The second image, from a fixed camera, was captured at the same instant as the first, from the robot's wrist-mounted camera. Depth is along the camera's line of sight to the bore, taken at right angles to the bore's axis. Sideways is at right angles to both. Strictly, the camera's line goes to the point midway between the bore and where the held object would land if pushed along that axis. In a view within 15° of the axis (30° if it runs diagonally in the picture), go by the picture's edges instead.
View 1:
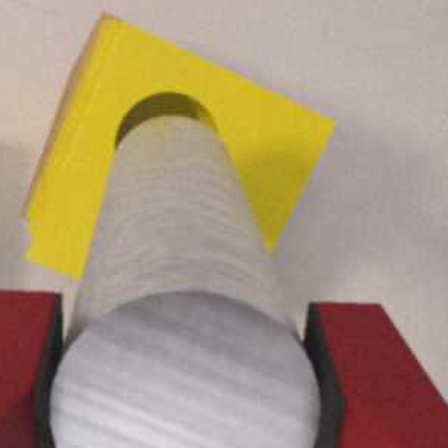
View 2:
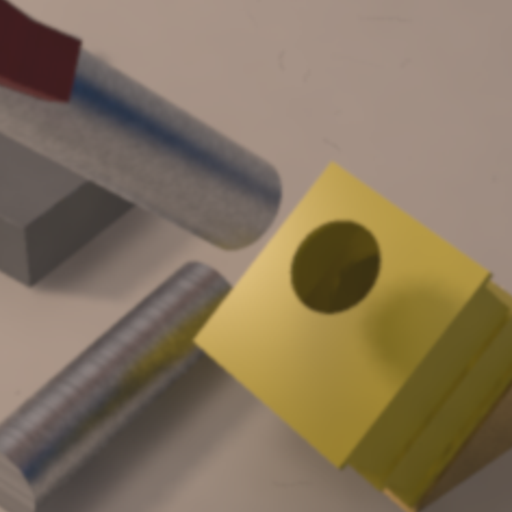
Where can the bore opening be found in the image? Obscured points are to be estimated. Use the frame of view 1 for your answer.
(167,147)

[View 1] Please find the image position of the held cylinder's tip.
(171,179)

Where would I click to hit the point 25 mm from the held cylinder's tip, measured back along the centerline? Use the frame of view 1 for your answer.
(173,210)

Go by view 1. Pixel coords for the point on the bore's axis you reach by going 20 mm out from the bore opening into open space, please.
(180,159)

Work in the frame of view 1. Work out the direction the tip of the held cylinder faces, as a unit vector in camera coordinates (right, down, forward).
[0.02, -0.37, 0.93]

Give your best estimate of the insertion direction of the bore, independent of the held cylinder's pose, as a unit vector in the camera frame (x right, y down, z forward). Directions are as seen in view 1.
[-0.13, -0.33, 0.93]

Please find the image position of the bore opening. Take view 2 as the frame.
(335,266)

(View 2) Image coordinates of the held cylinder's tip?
(241,203)

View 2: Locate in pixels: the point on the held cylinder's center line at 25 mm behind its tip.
(183,170)

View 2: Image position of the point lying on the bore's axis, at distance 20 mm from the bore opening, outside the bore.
(305,242)

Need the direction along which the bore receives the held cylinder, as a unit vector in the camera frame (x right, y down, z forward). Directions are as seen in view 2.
[0.50, 0.39, 0.77]

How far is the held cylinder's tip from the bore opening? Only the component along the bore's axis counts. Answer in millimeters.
46.8 mm

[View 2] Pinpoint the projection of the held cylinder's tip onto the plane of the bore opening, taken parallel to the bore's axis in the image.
(315,261)

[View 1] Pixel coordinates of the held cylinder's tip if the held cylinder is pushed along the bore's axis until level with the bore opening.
(143,145)

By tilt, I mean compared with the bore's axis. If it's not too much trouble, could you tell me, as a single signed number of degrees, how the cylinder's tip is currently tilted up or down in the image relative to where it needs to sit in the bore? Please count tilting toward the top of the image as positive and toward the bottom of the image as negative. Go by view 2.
+5.5°

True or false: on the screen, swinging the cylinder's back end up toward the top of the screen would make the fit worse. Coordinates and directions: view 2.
False

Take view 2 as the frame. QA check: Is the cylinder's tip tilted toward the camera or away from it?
The tip is tilted 7.1° toward the camera.

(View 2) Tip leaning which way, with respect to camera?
Toward the camera.

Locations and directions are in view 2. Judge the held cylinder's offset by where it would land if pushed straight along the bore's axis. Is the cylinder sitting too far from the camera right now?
Yes

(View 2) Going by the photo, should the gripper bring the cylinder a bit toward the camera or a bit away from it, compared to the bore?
A bit toward the camera, 6.4 mm.

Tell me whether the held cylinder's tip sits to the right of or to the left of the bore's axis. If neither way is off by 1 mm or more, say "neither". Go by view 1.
left

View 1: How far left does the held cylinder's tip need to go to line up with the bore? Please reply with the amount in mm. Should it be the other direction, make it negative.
-6.7

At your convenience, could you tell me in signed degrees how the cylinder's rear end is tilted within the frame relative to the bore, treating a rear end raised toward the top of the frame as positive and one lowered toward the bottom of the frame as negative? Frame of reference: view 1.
-2.1°
